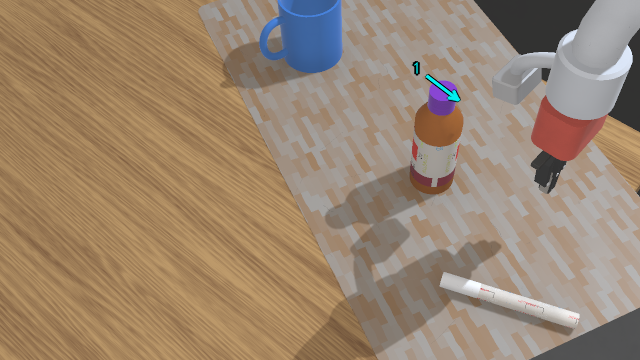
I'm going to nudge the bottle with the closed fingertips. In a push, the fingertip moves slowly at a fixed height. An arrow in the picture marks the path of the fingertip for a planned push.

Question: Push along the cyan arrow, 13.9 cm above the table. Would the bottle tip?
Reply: Yes
